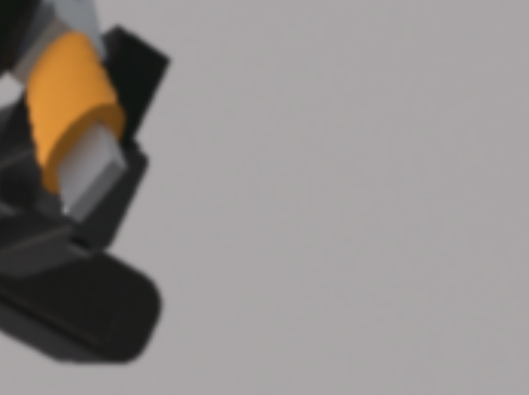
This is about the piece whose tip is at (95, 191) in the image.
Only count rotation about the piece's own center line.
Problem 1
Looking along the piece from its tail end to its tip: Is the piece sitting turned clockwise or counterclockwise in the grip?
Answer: Counterclockwise
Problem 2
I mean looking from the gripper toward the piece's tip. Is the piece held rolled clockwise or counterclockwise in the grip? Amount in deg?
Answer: Counterclockwise, 6.6°
